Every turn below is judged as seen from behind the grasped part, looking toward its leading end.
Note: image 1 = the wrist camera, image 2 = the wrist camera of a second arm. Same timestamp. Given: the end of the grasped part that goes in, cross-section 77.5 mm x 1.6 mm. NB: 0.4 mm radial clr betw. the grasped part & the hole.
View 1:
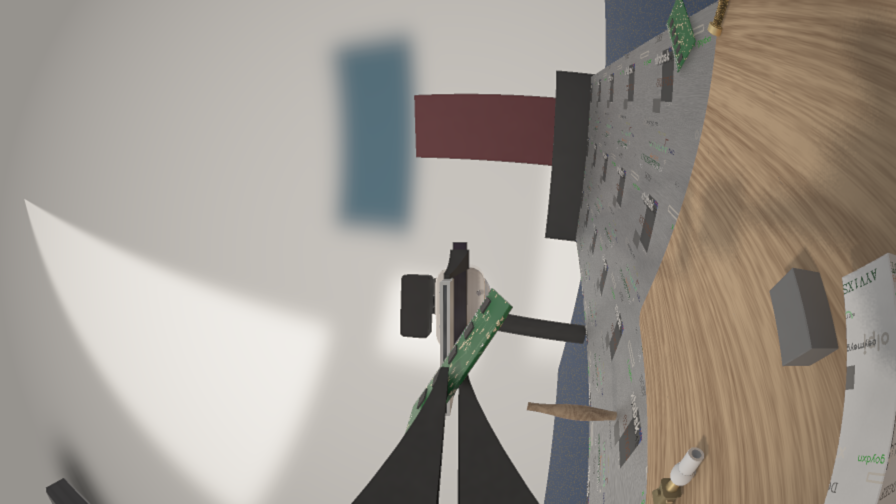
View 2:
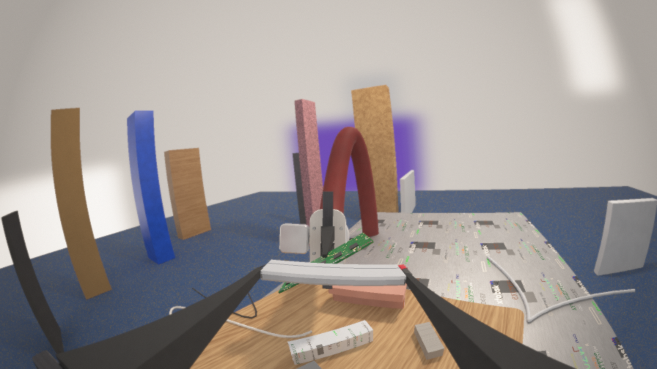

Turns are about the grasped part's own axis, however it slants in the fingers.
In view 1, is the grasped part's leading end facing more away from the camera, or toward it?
Away

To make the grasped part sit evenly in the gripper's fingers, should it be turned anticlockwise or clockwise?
Anticlockwise

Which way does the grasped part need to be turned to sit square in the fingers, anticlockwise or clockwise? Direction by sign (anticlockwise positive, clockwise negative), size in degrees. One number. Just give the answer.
+30
